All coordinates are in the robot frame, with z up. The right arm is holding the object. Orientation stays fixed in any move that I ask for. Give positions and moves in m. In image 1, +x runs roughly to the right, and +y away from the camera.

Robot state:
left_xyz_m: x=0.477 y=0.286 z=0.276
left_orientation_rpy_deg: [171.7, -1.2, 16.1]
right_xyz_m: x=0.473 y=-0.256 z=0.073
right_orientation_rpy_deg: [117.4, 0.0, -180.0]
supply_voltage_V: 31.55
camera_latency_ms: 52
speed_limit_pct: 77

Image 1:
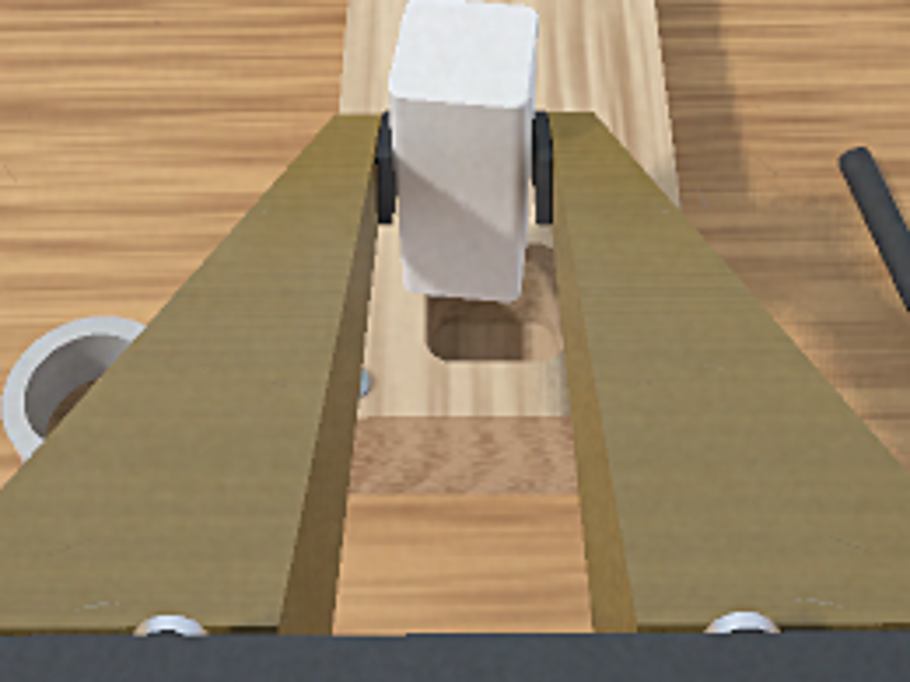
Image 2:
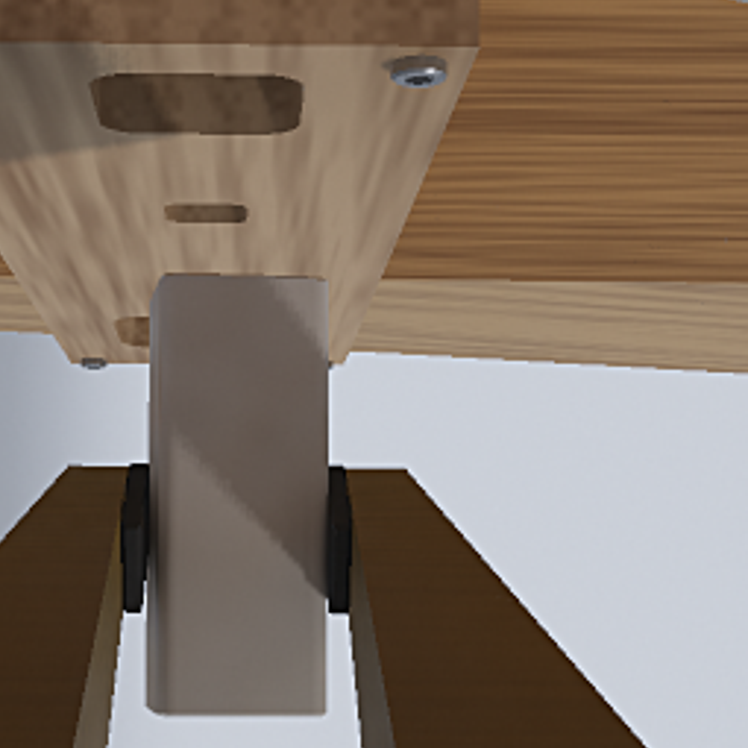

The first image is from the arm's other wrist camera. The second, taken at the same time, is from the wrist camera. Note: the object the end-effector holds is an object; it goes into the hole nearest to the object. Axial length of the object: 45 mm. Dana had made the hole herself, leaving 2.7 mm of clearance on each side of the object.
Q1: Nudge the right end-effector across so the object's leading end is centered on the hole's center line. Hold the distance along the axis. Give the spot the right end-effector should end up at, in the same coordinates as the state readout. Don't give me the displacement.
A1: x=0.477 y=-0.252 z=0.073

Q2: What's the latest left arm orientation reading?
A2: [171.7, -1.2, 16.1]
